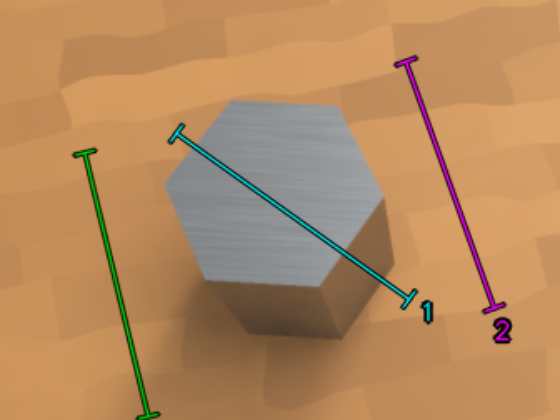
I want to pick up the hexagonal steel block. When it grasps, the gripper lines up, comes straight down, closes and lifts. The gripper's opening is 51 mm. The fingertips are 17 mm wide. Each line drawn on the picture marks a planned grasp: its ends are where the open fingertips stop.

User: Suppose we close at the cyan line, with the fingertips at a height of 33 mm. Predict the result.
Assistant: It's held firmly, and lifts cleanly.
